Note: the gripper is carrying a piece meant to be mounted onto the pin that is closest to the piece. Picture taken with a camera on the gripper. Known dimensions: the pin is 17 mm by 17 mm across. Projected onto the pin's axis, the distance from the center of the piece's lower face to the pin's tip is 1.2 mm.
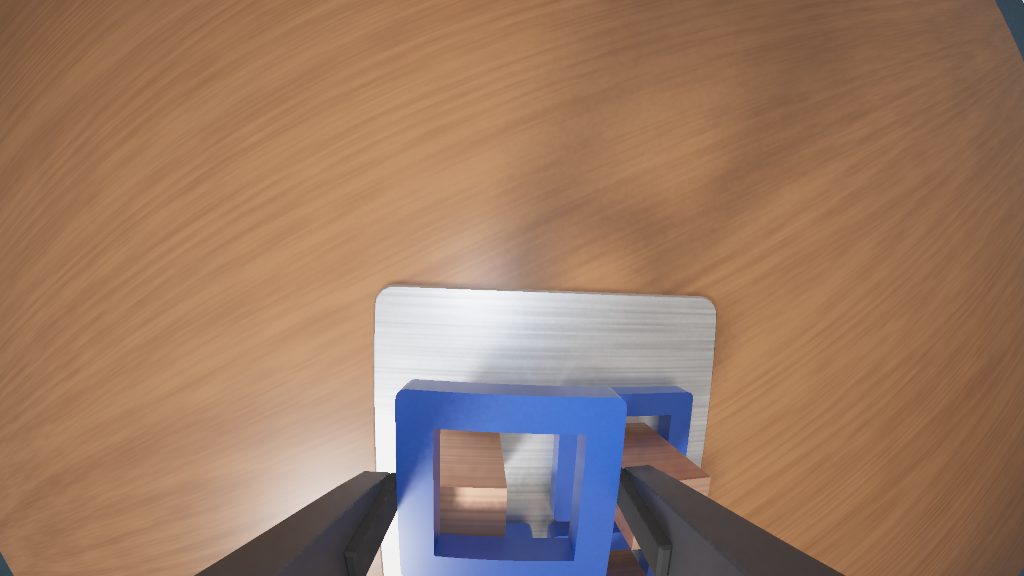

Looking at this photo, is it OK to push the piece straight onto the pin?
No. Tilt the piece's rear end 3° right, pivoting on its leading end. Shift the piece 9 mm left and 10 mm to the far side. Then guide it straight on.
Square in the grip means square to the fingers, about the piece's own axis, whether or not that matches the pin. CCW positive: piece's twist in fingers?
-4°
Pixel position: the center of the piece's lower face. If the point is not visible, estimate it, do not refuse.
(506, 481)
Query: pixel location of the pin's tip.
(464, 523)
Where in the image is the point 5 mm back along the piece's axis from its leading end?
(507, 491)
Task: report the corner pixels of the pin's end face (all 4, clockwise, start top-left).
(422, 485), (507, 488), (504, 556), (424, 553)
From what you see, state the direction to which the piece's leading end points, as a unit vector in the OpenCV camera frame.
[-0.02, 0.00, 1.00]
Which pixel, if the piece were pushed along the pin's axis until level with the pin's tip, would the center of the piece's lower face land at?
(506, 478)
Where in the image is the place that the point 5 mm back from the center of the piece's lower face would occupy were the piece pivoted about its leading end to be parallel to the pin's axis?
(508, 492)
